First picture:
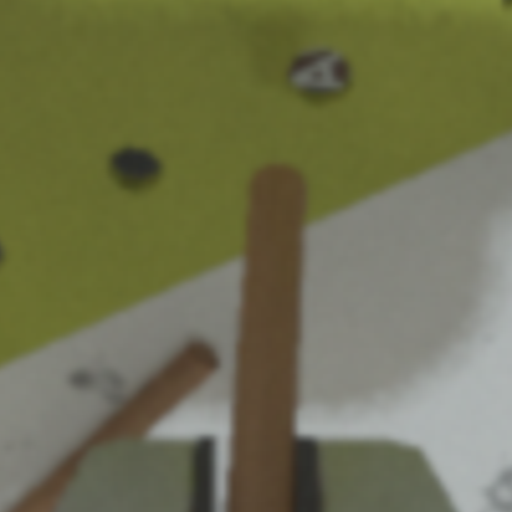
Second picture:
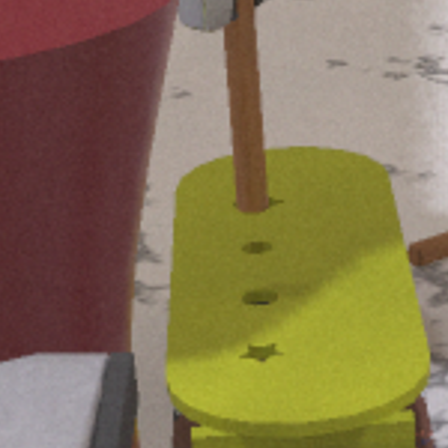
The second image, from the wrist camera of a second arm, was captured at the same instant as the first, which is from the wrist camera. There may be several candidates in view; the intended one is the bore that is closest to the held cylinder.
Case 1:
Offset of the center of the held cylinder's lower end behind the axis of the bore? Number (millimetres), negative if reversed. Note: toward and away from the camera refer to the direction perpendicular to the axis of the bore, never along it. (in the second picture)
+4
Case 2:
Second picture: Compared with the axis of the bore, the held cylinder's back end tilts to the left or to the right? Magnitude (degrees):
0 deg
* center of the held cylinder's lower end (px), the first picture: [278, 184]
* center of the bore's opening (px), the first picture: [319, 78]
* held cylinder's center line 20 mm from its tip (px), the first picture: [267, 355]
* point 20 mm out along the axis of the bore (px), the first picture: [314, 227]
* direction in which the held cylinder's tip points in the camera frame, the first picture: [0.05, -0.65, 0.76]
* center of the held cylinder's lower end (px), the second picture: [253, 208]
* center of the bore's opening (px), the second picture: [259, 296]
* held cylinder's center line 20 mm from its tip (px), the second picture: [243, 75]
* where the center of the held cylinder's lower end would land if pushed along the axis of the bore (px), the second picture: [258, 287]
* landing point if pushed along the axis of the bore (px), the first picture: [283, 96]
